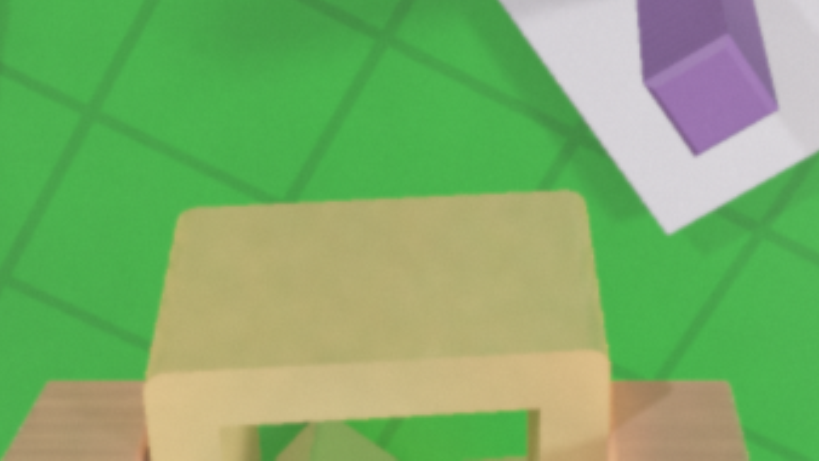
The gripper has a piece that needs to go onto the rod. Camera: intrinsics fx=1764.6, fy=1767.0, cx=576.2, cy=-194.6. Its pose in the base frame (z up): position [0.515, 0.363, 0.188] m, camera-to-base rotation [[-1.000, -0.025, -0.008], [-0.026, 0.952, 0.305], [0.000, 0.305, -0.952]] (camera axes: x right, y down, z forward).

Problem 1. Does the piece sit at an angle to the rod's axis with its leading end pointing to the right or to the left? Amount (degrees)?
5° left

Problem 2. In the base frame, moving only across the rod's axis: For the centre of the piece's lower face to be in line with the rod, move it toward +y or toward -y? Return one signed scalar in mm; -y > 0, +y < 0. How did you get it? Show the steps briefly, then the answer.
Move to the right ≈ 24.6 mm, along [-1.00, -0.02, 0.00]
Move away from the viewer ≈ 0.4 mm, along [-0.02, 1.00, 0.00]
y: 24.6 × -0.02 + 0.4 × 1.0 = -0.1 mm
Final answer: +0.1

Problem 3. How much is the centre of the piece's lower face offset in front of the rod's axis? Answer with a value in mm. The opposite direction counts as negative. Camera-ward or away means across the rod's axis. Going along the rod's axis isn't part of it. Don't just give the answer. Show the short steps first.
Leading end at (390, 359), rod at (711, 100)
Gap along the axis ≈ 38.7 mm
Pushed straight on, it lands at (434, 95)
Its miss has a component of 3.7 px toward the viewer
Scale that way ≈ 10.18 px/mm
Offset = 3.7 / 10.18 = 0.4 mm
Final answer: +0.4

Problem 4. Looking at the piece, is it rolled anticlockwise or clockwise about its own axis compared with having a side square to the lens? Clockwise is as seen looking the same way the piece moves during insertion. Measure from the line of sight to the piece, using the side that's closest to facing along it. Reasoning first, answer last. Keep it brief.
Across its leading end, its midline runs from (192, 369) to (584, 348)
Square to the camera, that would run from (192, 361) to (584, 356)
So it's rolled about 3° anticlockwise
Final answer: Anticlockwise

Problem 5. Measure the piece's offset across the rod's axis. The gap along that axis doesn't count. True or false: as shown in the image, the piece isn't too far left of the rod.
False

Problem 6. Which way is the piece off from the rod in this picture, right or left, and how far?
Left, 24.6 mm

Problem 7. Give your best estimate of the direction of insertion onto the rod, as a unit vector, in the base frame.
[0.00, 0.00, -1.00]

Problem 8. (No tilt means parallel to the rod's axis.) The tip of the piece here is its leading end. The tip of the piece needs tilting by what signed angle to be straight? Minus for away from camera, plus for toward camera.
-5°

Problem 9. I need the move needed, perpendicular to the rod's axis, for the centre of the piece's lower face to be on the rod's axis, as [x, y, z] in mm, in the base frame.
[-24.6, -0.2, 0.0]

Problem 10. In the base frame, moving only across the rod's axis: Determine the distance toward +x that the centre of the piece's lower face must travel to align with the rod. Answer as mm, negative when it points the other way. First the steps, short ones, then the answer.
Move to the right ≈ 24.6 mm, along [-1.00, -0.02, 0.00]
Move away from the viewer ≈ 0.4 mm, along [-0.02, 1.00, 0.00]
x: 24.6 × -1.0 + 0.4 × -0.02 = -24.6 mm
Final answer: -24.6

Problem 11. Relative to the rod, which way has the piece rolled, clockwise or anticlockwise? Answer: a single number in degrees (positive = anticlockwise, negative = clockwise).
-33

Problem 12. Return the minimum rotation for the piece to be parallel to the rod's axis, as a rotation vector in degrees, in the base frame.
[5, 5, 0]

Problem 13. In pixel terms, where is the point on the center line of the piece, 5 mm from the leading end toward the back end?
(389, 411)

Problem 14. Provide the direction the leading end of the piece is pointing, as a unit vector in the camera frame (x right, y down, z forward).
[-0.08, -0.39, 0.92]

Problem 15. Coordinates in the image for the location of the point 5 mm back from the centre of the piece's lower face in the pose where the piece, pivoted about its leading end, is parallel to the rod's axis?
(382, 405)

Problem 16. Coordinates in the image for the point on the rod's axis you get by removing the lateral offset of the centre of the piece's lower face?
(753, 365)

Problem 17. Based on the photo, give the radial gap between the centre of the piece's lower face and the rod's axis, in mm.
24.6
